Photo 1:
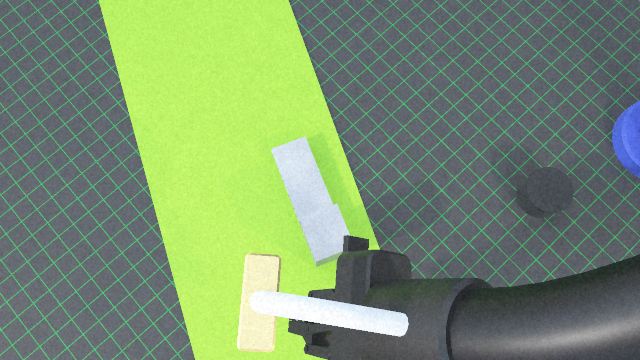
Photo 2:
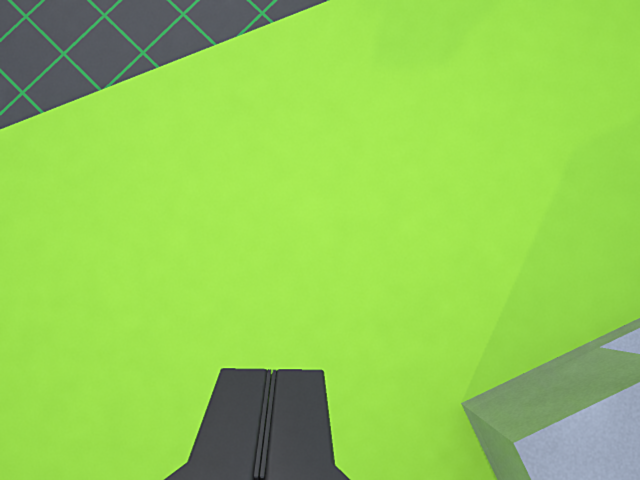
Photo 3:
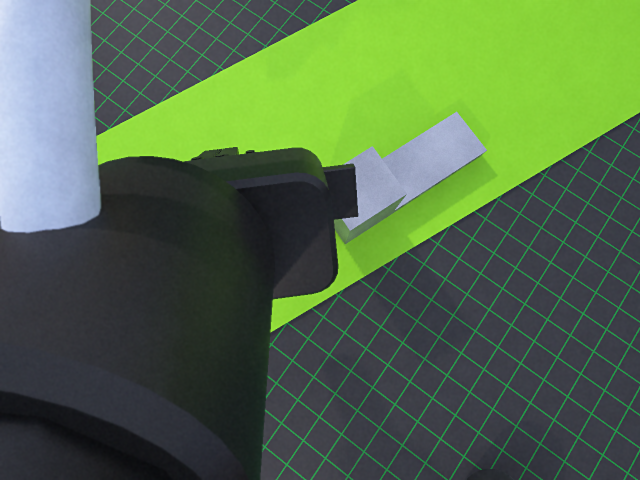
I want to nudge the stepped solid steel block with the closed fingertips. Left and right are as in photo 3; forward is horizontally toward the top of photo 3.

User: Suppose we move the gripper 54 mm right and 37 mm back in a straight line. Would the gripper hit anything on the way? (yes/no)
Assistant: no
